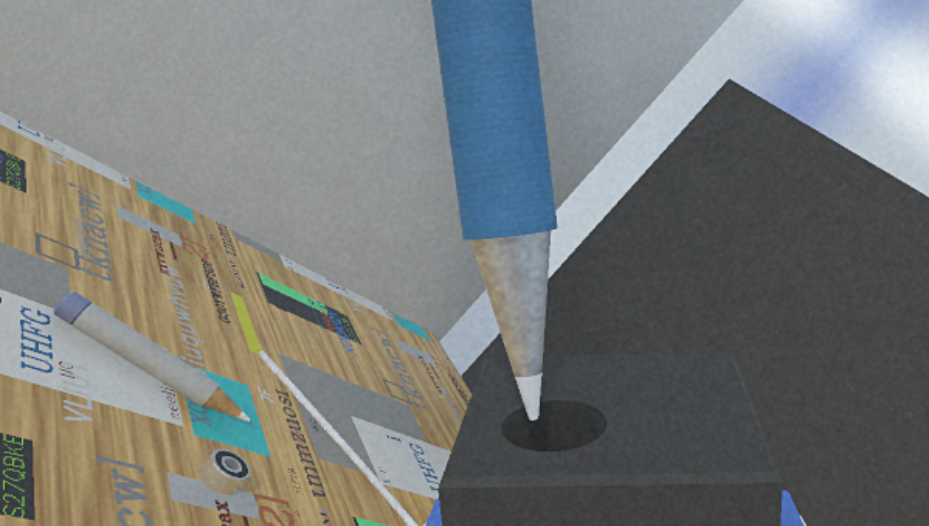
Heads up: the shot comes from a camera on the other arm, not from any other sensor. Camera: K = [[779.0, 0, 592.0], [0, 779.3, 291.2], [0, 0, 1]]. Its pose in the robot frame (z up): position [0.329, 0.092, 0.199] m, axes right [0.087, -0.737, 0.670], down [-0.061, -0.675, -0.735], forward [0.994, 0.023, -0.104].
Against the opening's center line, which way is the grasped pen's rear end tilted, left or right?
Left
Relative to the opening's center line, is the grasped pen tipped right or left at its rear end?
Left
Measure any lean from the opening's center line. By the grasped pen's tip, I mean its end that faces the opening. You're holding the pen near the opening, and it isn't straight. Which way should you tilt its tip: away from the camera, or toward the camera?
away
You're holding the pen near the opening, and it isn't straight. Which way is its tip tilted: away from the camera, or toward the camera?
toward
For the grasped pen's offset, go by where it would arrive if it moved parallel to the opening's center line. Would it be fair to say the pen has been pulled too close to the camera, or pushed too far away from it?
pulled
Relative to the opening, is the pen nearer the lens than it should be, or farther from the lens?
Nearer
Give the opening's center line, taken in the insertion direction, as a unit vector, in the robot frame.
[0.27, -0.65, -0.71]
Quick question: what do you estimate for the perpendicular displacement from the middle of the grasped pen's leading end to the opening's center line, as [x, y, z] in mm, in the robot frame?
[3.3, -0.4, 1.6]
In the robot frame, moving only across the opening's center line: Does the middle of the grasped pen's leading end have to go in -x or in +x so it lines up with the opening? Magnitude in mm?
+x, 3 mm
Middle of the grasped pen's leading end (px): (533, 418)
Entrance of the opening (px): (554, 424)
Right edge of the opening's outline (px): (606, 420)
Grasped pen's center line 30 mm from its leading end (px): (493, 95)
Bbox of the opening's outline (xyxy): [501, 400, 606, 451]
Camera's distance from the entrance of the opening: 7.9 cm
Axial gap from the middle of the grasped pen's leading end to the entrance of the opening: 2 mm
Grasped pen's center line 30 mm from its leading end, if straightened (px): (513, 92)
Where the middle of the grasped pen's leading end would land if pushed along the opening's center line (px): (535, 441)
